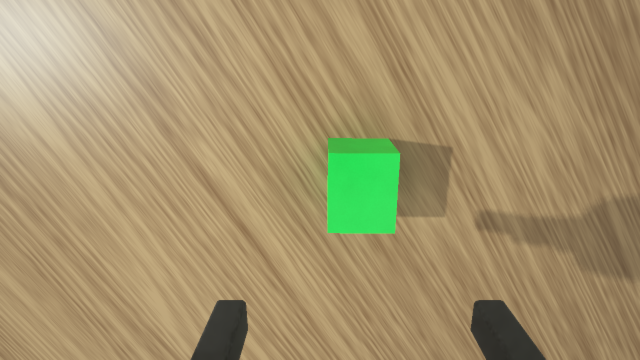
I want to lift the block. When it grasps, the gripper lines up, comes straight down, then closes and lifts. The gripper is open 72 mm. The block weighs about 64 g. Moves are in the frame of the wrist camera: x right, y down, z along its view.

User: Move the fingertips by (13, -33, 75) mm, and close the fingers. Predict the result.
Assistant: The fingers miss it, and close on air.
